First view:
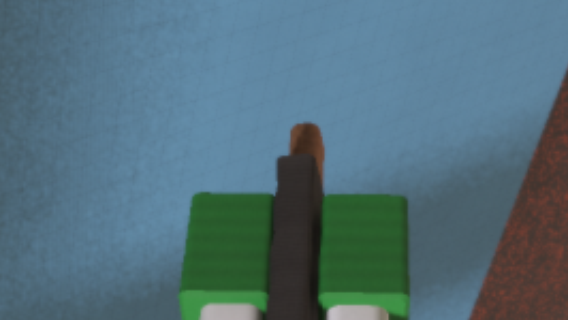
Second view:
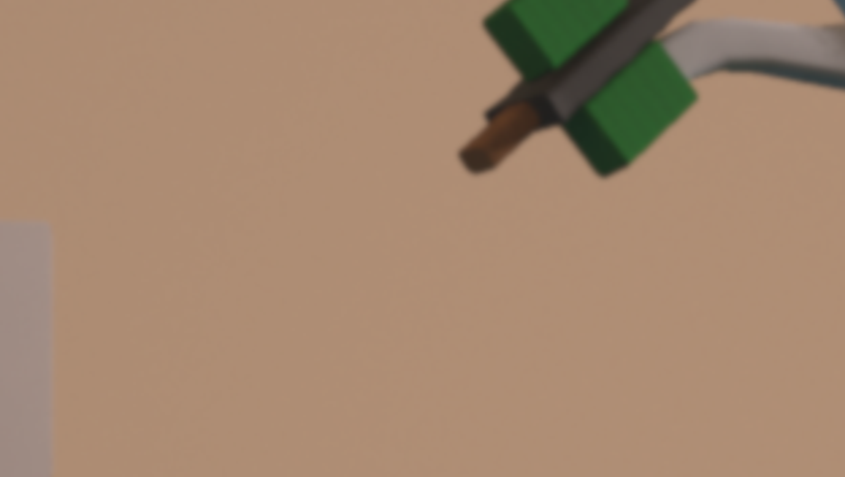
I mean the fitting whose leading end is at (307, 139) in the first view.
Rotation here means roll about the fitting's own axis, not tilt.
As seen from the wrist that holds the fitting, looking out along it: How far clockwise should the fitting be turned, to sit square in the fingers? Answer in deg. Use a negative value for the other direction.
8
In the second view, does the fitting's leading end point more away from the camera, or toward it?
Toward
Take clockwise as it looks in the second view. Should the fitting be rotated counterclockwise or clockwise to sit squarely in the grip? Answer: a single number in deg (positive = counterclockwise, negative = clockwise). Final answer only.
8
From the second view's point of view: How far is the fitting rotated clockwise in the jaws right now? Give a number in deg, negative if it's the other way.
8
